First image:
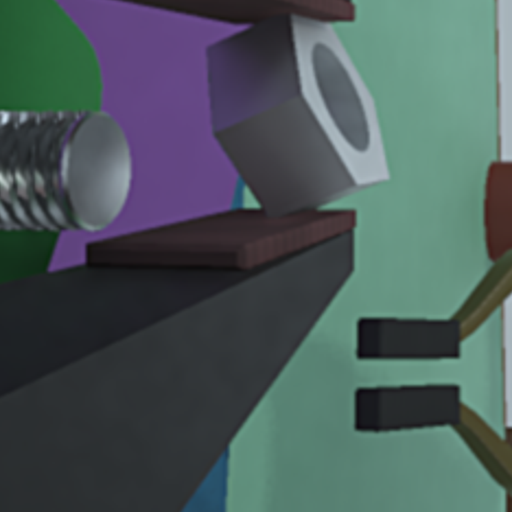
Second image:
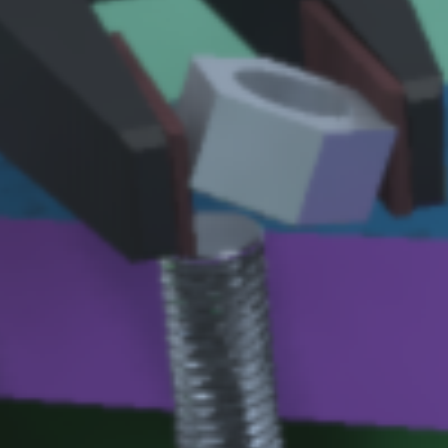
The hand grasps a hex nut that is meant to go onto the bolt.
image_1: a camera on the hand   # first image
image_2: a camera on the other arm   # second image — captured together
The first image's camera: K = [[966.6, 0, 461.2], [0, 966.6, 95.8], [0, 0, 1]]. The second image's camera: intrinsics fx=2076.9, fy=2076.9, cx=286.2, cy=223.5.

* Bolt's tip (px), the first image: (100,170)
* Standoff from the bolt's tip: 10.6 mm
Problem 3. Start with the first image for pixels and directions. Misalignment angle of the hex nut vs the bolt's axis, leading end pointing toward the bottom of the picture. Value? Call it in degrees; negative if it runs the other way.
22
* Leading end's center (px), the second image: (264,185)
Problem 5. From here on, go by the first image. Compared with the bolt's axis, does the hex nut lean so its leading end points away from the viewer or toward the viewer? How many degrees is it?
1° away
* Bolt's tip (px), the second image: (210,233)
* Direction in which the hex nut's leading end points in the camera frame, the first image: [-0.90, 0.38, 0.18]
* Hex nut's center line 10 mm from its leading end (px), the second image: (293,95)
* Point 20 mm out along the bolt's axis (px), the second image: (194,62)
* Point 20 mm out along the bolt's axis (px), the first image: (296,170)
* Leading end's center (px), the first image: (258,133)
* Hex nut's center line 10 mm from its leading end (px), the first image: (340,97)
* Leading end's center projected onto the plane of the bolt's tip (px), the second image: (272,278)
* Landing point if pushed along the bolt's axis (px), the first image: (168,134)
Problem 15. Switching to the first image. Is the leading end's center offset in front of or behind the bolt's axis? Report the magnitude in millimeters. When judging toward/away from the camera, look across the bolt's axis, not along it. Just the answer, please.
13.1 mm behind
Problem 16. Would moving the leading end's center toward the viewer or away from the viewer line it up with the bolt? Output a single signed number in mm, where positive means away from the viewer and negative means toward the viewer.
-13.1
